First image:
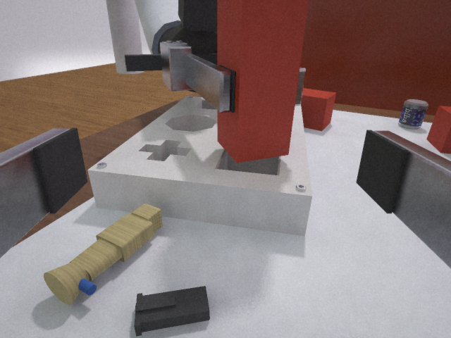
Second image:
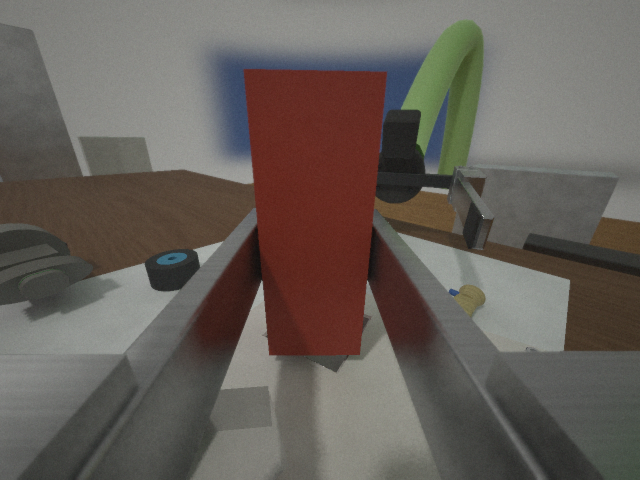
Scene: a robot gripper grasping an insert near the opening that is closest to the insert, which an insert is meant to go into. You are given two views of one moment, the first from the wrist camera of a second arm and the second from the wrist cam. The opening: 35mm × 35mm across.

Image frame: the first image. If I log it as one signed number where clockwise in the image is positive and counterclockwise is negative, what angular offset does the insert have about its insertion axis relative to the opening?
-32°
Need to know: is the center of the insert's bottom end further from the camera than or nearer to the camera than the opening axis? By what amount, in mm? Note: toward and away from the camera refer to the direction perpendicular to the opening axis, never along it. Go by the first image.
5.3 mm further
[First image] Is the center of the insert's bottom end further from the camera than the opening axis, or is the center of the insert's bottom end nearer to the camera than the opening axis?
Further
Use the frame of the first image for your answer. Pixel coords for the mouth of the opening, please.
(250, 158)
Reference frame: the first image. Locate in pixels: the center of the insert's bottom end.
(251, 147)
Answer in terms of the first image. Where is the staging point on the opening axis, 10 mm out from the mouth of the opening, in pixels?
(251, 143)
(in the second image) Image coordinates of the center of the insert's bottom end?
(314, 324)
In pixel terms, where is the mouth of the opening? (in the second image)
(320, 325)
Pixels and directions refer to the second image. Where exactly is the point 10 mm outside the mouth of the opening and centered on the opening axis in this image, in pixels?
(320, 307)
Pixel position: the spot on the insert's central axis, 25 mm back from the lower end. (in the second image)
(315, 273)
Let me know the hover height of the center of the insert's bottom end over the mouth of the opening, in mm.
4.9
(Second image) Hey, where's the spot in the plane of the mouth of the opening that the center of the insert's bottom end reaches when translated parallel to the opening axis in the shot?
(314, 332)
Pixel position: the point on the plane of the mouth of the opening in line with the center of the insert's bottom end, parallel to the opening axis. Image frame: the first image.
(250, 154)
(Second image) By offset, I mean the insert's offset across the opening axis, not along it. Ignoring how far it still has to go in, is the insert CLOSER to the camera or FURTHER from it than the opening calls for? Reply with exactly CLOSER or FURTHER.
CLOSER
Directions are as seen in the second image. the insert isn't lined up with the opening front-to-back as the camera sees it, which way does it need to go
back, away from the camera
